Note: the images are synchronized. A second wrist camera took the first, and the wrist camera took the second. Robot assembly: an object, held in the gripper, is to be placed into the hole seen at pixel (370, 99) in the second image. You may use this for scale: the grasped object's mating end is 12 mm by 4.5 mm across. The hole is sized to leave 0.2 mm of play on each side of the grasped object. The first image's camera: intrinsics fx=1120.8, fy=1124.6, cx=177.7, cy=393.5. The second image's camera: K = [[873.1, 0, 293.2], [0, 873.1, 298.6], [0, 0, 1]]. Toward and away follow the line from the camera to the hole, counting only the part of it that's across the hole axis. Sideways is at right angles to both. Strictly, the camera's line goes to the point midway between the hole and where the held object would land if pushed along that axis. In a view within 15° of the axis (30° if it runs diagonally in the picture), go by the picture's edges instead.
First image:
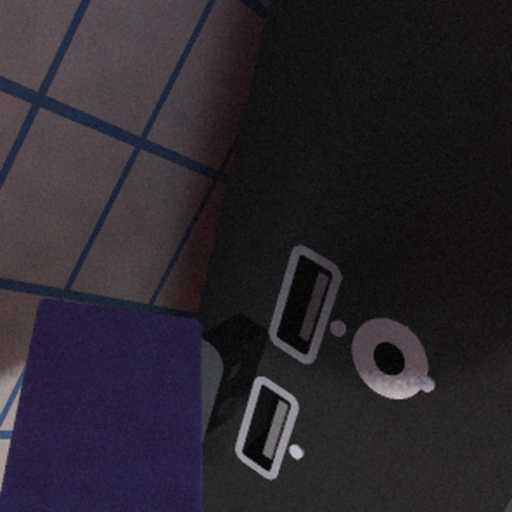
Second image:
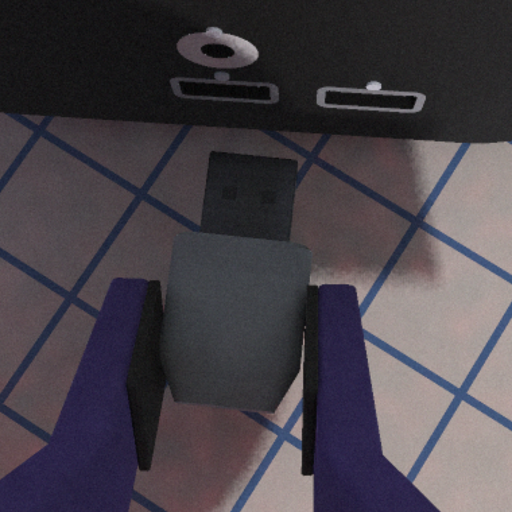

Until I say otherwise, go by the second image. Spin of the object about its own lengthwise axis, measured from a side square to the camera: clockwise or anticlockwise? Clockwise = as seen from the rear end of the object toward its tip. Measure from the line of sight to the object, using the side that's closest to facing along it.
Anticlockwise
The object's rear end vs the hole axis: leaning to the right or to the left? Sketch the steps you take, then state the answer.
Tip at [254, 160]
30 mm back along its center line: [228, 377]
If it were straight, that would be at [237, 378]
The difference has a component of 9.4 px to the left
At about 7.58 px/mm, that's 9.4 / 7.58 = 1.2 mm
Its rear end leans asin(1.2 / 30) = 2° that way, so its tip points to the right
Final answer: Left
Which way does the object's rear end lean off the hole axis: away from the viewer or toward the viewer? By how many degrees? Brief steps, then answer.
If it were straight, the object would be seen about 72° from end-on
It's seen about 71° from end-on
Its rear end leans 72 - 71 = 1° toward the viewer, so its tip points away from the viewer
Final answer: 1° toward
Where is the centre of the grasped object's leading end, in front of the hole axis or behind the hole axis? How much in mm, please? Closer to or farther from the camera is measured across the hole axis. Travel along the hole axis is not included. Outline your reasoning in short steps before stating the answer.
The second image: tip at [254, 160], hole at [370, 99]
The first image: tip at [242, 361], hole at [266, 428]
Let g be the gap along the axis, d the offset away from the second image's camera, and s the offset to the right in the second image
s ≈ -15.3 mm
In the second image it looks 8.7 mm out along the axis: 0.93 g + 0.38 d + 0.03 s = 8.7
In the first image it looks -8.1 mm across the axis (down is positive): -0.88 d + 0.48 s = -8.1
Solving: g = 9.5 mm, d = 0.9 mm
Final answer: 0.9 mm behind
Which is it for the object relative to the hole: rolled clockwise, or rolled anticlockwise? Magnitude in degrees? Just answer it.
0°
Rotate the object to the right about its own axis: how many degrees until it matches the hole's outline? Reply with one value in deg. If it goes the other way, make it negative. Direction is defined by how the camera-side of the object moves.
0
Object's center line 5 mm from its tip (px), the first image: [217, 376]
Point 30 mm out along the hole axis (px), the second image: [358, 314]
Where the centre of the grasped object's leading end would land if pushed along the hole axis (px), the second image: [259, 95]
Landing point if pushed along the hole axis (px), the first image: [288, 333]
